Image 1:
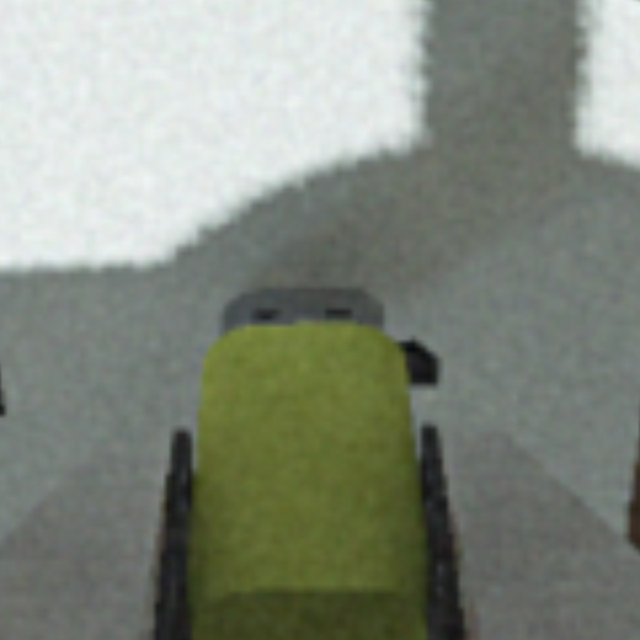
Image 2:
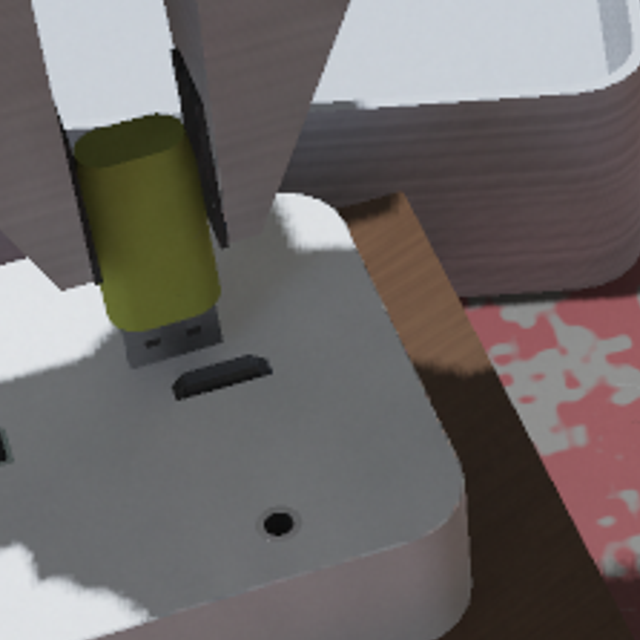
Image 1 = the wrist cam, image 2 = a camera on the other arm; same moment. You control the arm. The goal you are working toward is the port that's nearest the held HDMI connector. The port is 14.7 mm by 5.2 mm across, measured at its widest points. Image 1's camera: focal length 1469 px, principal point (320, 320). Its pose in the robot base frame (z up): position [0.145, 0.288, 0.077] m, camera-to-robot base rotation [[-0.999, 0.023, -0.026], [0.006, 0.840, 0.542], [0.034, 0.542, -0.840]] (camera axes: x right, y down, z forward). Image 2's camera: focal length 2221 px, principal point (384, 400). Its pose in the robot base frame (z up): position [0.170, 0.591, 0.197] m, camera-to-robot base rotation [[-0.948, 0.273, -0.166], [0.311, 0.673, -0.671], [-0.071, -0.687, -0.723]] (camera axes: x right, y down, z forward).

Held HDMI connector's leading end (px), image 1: (302, 308)
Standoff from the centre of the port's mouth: 1.2 mm
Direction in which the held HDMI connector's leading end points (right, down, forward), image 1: [-0.02, -0.55, 0.84]

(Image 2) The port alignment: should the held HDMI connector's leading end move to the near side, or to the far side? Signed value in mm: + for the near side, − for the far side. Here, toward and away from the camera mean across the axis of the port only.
+6.3
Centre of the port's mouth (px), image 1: (359, 364)

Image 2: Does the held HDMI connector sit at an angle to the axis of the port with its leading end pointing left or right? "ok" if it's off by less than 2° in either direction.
ok
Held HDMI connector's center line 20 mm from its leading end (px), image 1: (305, 449)
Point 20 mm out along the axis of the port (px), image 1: (373, 506)
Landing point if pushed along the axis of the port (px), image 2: (175, 353)
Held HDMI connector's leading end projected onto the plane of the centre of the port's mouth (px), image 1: (302, 301)
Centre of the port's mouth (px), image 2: (220, 375)

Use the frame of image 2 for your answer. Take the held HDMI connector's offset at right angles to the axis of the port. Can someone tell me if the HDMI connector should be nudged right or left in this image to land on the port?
It should be nudged right.

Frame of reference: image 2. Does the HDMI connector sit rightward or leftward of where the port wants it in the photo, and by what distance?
Leftward, 6.0 mm
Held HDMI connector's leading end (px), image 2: (173, 347)
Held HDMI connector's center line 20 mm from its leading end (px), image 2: (152, 247)
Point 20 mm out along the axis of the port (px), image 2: (202, 275)
